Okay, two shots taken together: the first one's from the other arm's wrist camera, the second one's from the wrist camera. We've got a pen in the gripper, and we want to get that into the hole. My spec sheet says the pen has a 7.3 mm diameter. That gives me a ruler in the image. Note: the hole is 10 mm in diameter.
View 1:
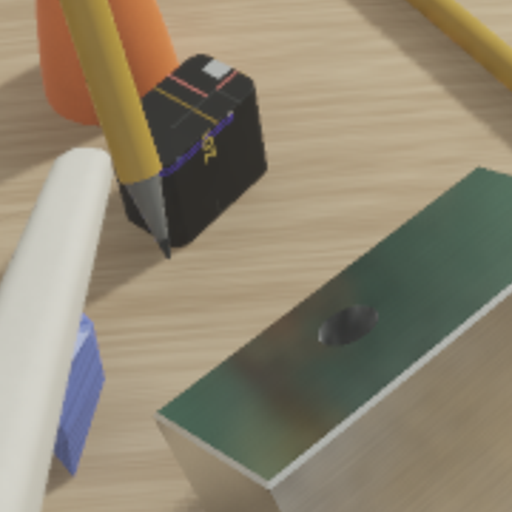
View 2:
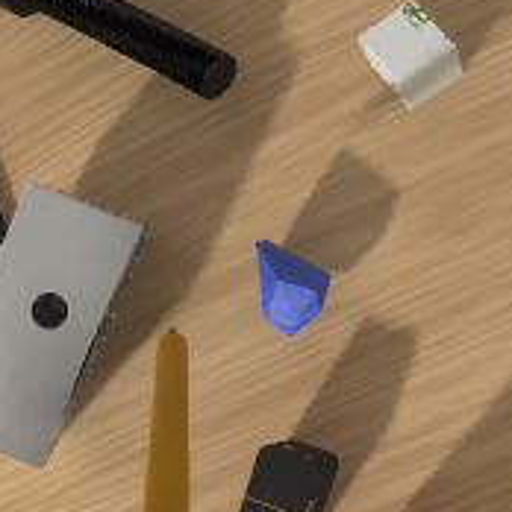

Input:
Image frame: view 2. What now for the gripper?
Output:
Tilt the pen's back end 10° toward the top of the picture, pivoting on its leading end. Shift the pen 33.1 mm to the left and 4.0 mm toward the top of the picture. Then slide it straight in.
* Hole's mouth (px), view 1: (348, 325)
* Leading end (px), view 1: (169, 258)
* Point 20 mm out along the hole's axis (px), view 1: (301, 221)
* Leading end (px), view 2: (173, 327)
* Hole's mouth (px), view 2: (49, 311)
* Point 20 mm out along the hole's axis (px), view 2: (36, 318)
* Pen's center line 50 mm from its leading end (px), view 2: (170, 399)
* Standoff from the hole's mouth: 11.0 mm
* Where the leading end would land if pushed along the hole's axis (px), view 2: (173, 323)
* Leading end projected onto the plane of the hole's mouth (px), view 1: (195, 310)
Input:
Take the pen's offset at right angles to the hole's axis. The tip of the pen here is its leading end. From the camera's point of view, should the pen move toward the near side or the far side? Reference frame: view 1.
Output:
Toward the near side.
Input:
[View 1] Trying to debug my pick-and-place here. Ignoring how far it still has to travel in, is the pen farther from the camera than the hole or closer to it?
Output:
Farther
